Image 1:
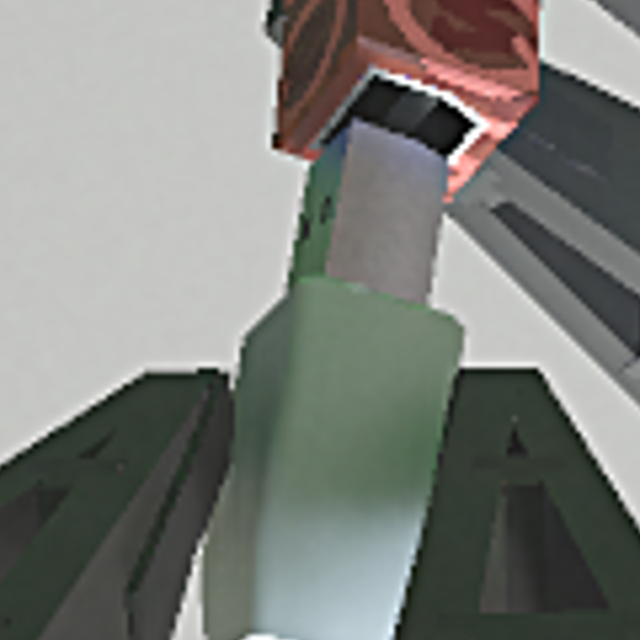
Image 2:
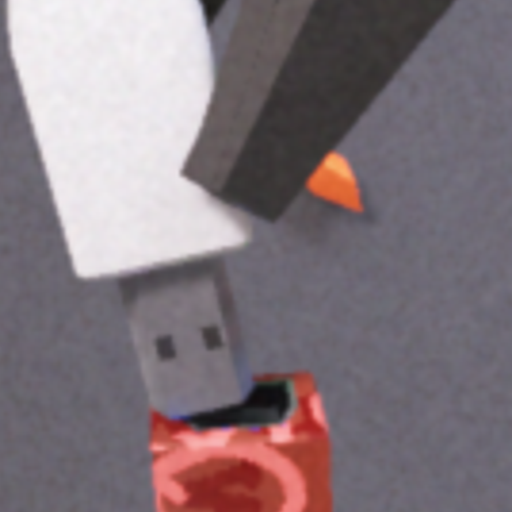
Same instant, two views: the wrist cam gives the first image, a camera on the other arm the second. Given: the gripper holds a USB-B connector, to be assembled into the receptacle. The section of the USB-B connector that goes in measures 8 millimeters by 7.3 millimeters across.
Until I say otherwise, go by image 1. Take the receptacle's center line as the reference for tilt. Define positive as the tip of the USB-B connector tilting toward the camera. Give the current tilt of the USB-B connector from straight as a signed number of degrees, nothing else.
8
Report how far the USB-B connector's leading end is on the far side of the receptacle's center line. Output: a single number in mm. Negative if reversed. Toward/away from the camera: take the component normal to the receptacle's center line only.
+2.2
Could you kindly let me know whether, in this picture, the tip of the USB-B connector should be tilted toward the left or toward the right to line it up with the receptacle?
The tip should be tilted toward the left.
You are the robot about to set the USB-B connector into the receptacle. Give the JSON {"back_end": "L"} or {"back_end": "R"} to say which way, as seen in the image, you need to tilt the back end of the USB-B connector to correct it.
{"back_end": "R"}
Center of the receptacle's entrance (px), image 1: (402, 128)
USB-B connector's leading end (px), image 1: (383, 159)
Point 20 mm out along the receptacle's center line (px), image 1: (386, 400)
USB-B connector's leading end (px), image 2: (203, 396)
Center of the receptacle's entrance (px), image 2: (236, 405)
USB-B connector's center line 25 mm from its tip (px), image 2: (117, 64)
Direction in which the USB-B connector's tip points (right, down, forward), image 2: [0.15, 0.85, 0.51]
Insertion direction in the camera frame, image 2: [-0.01, 0.85, 0.52]
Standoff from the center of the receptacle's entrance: 0.9 mm
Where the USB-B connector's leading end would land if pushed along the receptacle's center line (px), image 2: (204, 406)
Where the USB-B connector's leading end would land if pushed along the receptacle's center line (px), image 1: (383, 147)
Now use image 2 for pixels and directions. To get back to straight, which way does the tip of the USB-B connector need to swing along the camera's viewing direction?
Away from the camera
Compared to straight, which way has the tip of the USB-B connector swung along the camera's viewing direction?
Toward the camera
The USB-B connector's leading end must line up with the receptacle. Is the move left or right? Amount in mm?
Right, 2.5 mm
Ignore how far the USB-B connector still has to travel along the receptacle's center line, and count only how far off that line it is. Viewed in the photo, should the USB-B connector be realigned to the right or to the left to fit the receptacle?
Right
